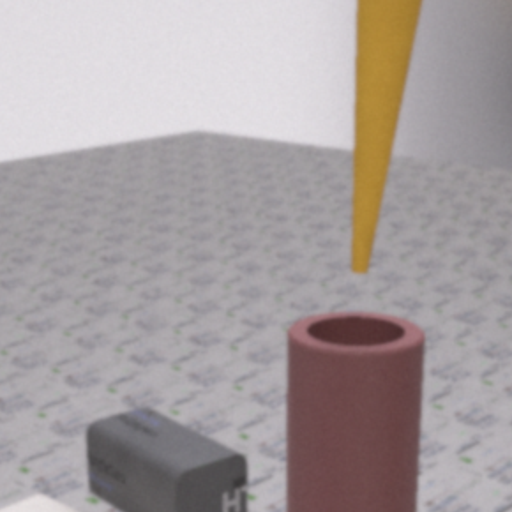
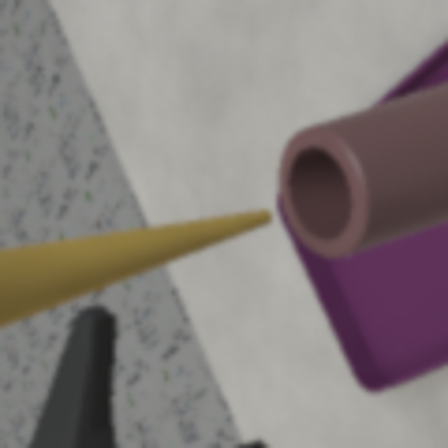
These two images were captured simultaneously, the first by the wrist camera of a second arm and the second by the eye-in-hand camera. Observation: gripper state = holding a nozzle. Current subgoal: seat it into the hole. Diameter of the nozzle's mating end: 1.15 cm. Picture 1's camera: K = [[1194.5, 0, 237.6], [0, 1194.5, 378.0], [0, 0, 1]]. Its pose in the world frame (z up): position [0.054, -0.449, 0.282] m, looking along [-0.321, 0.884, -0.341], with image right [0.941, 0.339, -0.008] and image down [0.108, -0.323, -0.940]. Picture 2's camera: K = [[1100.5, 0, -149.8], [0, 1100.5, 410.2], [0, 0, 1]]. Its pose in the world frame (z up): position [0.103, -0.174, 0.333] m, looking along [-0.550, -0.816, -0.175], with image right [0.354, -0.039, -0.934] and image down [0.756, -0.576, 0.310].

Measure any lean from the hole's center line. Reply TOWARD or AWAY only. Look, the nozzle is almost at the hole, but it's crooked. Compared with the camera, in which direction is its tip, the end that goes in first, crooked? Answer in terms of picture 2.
AWAY
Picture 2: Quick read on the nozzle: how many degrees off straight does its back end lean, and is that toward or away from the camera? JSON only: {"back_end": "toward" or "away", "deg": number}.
{"back_end": "toward", "deg": 8}
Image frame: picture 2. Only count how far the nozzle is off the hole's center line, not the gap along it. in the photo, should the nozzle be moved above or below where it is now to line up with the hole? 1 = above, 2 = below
1
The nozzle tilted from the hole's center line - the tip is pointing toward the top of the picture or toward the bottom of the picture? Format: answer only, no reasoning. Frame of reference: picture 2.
down
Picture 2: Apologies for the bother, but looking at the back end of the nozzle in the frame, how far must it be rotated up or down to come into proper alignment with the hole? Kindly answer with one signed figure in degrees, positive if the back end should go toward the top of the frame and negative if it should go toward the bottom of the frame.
-2°
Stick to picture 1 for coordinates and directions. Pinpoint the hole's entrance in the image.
(355, 330)
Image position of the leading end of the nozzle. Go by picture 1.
(359, 272)
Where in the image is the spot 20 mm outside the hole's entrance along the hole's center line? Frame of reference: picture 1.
(359, 191)
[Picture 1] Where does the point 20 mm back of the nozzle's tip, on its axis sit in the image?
(375, 126)
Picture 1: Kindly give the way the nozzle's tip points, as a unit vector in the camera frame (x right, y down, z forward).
[-0.08, 0.97, 0.23]
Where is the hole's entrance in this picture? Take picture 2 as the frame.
(318, 193)
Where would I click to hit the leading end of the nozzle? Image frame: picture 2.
(267, 216)
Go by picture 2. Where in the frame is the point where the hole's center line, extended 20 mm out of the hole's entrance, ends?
(199, 232)
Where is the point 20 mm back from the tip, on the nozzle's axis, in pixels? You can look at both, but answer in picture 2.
(153, 247)
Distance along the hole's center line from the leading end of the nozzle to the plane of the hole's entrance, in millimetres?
8.8 mm
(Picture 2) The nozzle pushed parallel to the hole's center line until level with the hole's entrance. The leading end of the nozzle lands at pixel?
(319, 200)
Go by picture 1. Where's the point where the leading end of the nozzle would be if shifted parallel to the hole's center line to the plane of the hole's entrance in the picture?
(357, 332)
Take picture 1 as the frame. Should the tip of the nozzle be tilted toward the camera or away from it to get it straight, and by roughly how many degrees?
Away from the camera, 7°
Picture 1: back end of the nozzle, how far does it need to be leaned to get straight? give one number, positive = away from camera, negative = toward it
-7°
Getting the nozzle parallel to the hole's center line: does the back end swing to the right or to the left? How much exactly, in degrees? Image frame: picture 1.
5° left
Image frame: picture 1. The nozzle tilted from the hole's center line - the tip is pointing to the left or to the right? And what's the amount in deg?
5° left
